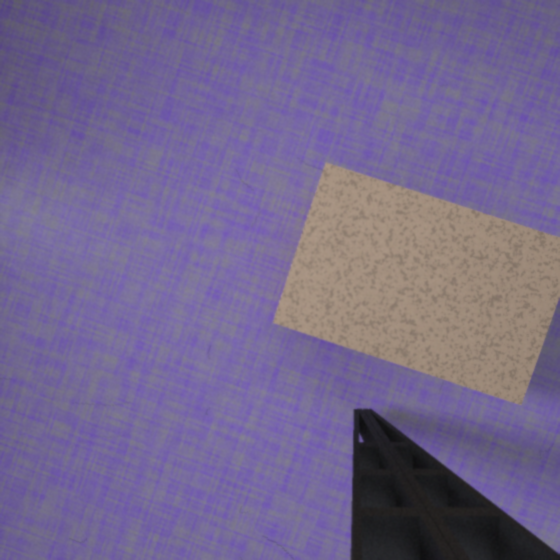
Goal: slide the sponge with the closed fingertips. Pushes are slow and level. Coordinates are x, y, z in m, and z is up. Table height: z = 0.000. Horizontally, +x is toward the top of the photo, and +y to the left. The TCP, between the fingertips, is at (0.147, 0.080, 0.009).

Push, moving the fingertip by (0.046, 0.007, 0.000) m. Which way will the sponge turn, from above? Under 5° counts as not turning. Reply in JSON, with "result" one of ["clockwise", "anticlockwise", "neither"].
{"result": "clockwise"}

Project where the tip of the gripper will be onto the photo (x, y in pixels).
(347, 311)

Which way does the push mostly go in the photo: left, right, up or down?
up

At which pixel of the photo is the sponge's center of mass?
(406, 282)
